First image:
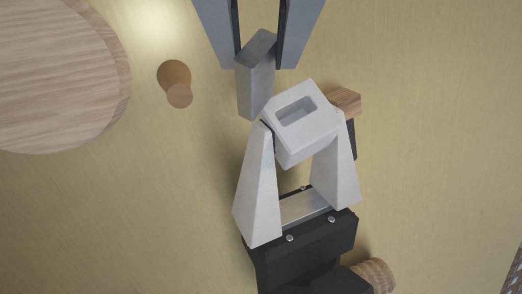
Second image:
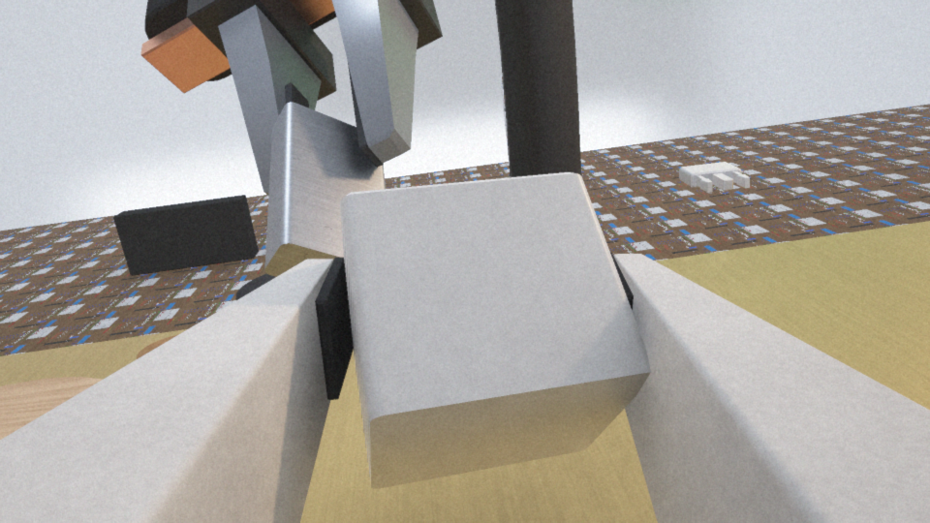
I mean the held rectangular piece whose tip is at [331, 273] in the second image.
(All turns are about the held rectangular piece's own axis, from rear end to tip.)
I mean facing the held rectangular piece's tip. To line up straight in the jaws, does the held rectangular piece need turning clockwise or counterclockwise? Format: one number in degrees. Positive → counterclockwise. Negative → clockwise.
-31
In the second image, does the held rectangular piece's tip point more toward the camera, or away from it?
Toward
